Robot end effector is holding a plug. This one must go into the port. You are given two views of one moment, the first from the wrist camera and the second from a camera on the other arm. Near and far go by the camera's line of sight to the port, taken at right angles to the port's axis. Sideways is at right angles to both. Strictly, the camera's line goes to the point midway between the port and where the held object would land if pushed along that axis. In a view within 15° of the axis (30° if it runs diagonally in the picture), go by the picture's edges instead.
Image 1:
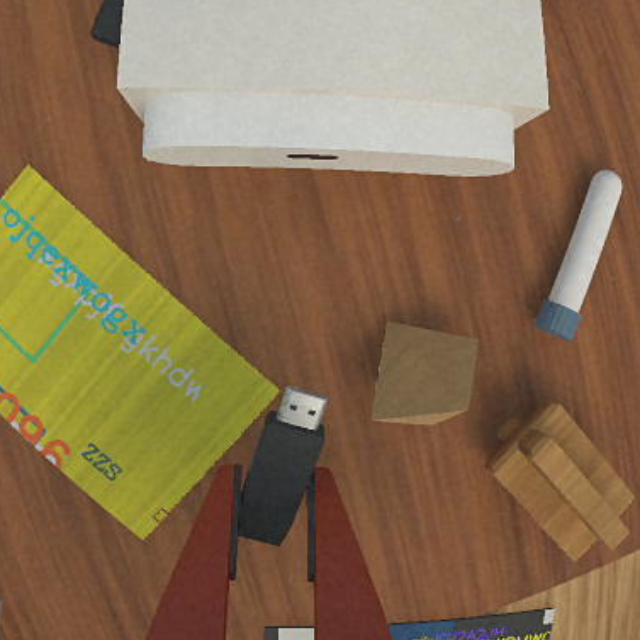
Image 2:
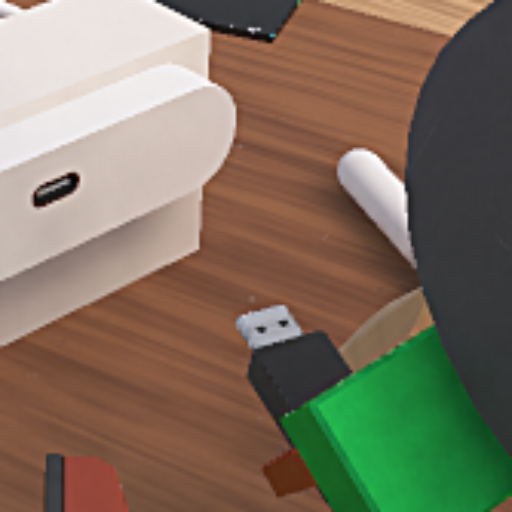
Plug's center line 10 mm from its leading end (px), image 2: (294, 368)

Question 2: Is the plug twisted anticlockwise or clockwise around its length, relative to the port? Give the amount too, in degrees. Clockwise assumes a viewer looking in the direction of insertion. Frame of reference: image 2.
Anticlockwise, 2°

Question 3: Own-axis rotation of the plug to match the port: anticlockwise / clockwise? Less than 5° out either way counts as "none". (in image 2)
none
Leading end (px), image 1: (307, 392)
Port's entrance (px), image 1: (312, 156)

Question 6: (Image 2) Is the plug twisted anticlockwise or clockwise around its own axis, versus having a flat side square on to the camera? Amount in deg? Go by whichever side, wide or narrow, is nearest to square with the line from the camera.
Clockwise, 32°
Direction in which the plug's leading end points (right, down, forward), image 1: [0.28, -0.92, -0.29]
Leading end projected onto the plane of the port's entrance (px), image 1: (313, 156)
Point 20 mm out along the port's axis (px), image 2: (141, 244)

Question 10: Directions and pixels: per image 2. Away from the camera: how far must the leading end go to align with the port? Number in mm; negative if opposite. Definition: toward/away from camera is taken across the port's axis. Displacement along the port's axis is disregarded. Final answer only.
0.4

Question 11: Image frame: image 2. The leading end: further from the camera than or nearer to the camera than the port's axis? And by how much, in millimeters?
Nearer, 0.4 mm
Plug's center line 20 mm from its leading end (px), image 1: (277, 477)
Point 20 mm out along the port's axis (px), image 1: (310, 261)
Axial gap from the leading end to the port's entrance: 44.6 mm
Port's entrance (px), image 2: (55, 189)
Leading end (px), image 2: (259, 314)
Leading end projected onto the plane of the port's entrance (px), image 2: (56, 185)

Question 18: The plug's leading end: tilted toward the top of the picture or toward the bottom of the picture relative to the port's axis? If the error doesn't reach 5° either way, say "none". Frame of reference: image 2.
Up

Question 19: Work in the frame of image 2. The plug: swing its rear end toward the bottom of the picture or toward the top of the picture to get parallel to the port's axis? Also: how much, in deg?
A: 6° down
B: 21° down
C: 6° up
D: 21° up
D
